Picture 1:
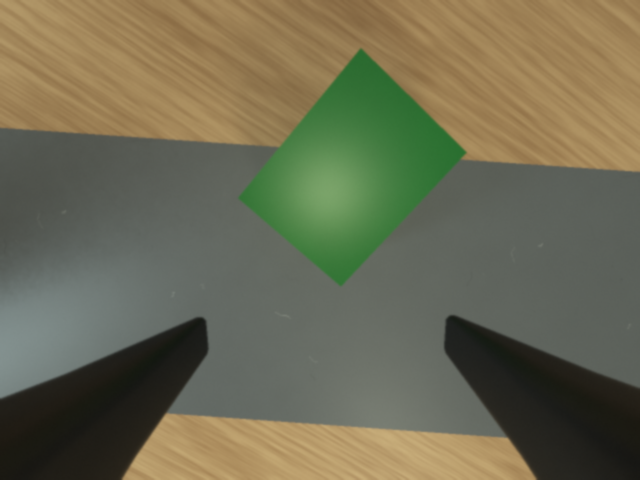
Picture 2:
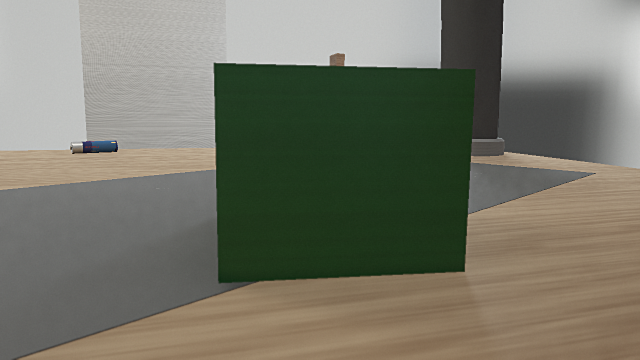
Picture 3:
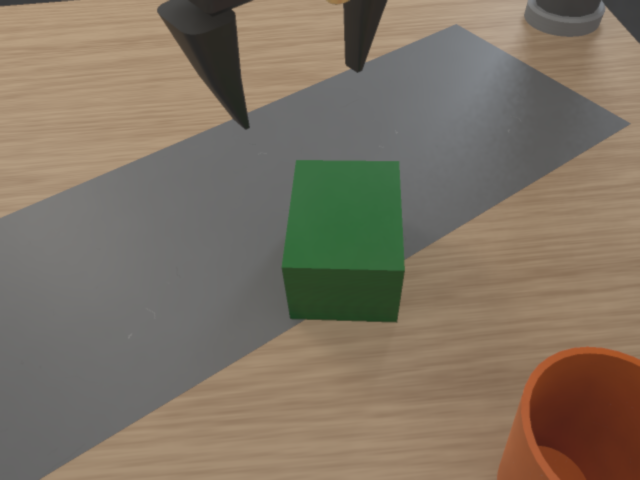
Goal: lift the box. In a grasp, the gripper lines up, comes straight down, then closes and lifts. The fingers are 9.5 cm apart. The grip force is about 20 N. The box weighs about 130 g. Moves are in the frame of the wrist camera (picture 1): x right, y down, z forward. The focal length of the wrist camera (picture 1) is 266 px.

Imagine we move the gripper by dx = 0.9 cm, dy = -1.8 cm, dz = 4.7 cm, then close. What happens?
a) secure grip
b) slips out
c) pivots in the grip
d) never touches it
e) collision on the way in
d

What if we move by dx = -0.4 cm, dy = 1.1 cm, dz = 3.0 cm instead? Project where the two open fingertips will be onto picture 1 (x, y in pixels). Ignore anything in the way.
[223, 335] and [408, 334]

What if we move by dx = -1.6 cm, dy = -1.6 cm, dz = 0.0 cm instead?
[166, 294] and [403, 293]
